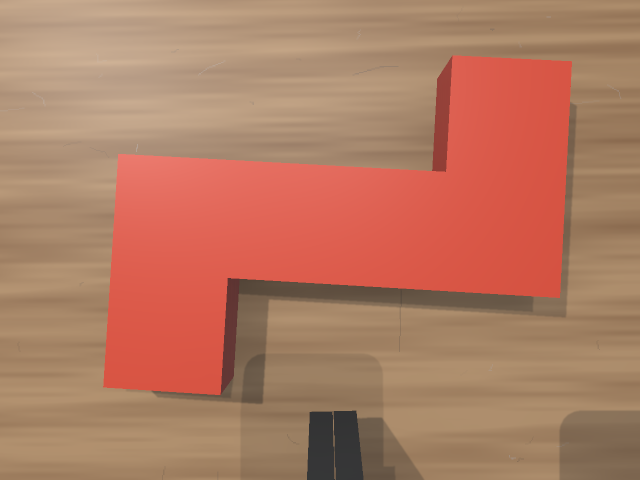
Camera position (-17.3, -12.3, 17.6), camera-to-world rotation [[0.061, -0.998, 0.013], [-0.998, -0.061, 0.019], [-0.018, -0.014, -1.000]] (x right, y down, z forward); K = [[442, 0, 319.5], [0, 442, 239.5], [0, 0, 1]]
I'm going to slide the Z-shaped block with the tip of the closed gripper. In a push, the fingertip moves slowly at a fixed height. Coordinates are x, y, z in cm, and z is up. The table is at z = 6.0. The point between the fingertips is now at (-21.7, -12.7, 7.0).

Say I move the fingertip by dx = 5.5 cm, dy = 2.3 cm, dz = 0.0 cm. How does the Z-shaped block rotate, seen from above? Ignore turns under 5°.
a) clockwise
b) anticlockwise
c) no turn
a

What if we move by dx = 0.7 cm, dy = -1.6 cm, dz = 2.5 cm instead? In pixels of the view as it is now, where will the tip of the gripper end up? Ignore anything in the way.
(424, 455)

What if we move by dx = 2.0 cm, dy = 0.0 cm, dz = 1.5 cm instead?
(340, 363)
